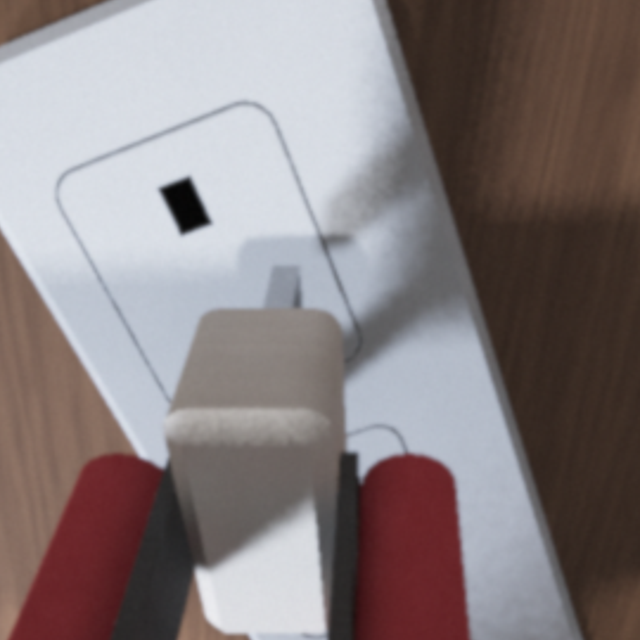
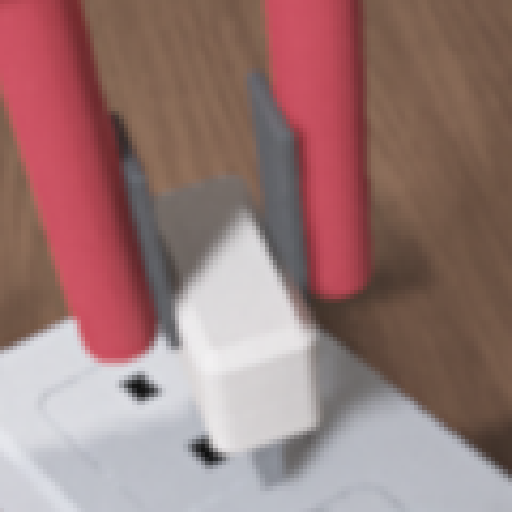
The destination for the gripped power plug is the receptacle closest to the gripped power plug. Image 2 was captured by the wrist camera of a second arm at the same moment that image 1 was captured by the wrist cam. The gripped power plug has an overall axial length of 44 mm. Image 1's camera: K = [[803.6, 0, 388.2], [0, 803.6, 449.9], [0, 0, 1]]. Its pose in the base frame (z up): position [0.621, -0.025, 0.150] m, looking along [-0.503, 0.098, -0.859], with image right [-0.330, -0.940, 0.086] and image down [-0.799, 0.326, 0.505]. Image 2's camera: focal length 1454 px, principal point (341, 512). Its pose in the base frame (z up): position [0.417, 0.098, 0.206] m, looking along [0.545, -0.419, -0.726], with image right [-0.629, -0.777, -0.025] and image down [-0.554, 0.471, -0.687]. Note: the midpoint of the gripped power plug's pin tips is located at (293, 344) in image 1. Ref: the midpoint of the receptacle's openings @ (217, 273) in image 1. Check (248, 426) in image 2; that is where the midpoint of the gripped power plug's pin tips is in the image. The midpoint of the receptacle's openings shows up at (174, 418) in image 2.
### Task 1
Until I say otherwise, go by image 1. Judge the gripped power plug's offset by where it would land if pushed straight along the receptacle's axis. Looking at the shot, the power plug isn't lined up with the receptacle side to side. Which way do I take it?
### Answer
Left
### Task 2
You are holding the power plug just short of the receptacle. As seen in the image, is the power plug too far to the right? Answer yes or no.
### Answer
Yes
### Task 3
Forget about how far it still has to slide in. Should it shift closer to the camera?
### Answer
Yes
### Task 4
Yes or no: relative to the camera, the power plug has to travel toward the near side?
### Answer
Yes
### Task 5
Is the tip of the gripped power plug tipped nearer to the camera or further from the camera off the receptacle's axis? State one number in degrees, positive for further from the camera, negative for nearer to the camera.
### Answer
-11.1
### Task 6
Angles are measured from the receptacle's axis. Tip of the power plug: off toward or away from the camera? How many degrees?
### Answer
Toward, 11.1°
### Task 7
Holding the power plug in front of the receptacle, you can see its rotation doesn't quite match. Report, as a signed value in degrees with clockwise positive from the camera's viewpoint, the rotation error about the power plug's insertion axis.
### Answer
+18.9 degrees
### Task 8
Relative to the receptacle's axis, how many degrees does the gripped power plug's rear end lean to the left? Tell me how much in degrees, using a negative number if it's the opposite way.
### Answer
2.4
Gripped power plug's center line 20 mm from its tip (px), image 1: (281, 423)
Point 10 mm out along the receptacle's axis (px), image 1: (211, 295)
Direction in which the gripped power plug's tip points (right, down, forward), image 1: [0.00, -0.65, 0.76]
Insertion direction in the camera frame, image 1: [-0.09, -0.51, 0.86]
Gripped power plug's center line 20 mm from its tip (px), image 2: (237, 355)
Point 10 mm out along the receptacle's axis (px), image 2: (167, 377)
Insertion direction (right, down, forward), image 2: [0.02, 0.69, 0.73]
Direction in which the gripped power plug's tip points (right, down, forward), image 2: [0.04, 0.53, 0.85]
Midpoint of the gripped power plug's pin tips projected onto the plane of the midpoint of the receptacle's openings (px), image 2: (250, 441)
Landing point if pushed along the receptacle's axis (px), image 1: (294, 335)
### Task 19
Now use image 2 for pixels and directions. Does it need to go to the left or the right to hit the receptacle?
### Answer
left
